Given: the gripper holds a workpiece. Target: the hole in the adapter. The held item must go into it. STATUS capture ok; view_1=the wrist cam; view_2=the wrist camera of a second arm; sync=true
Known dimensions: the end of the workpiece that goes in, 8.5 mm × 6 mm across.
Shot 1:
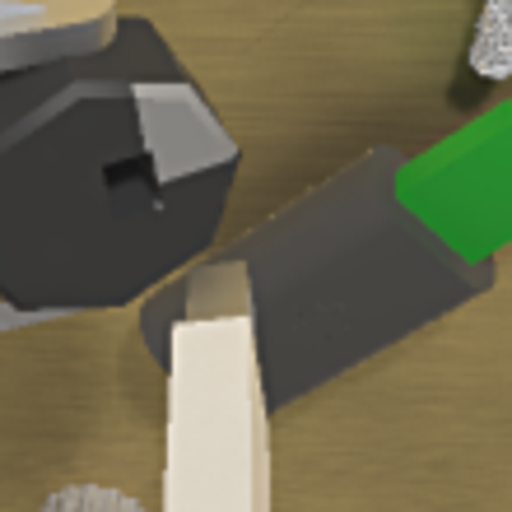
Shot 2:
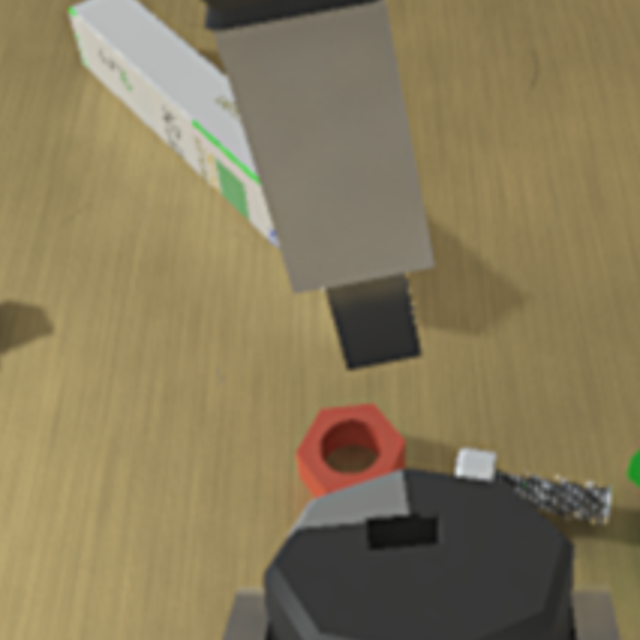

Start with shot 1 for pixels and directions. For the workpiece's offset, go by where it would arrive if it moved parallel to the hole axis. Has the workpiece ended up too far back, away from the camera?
No
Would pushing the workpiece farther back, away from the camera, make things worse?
No
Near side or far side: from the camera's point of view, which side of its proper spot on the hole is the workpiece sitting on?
Near side
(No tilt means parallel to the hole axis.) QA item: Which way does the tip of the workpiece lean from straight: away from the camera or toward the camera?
The tip leans 14° away from the camera.
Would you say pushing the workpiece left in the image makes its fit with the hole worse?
No
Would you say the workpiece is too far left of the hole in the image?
No
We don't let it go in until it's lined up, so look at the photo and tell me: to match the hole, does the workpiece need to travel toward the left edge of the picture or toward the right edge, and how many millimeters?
Toward the left edge, 3.2 mm
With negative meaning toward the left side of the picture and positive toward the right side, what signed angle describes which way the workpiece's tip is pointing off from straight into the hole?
+17°
